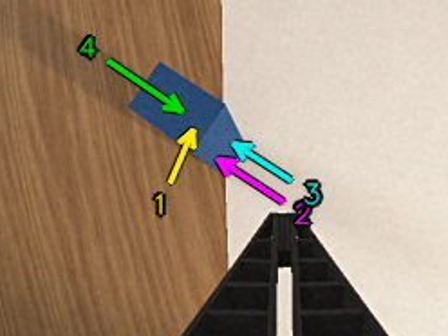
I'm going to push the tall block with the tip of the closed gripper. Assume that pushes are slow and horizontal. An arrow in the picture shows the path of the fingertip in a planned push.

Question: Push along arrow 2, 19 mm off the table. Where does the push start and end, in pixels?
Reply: From [281, 200] to [218, 159]

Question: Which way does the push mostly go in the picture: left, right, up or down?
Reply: left

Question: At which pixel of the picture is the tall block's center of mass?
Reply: [197, 128]

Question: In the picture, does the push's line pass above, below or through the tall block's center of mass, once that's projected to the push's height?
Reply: Below it

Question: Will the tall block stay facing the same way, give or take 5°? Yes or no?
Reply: No
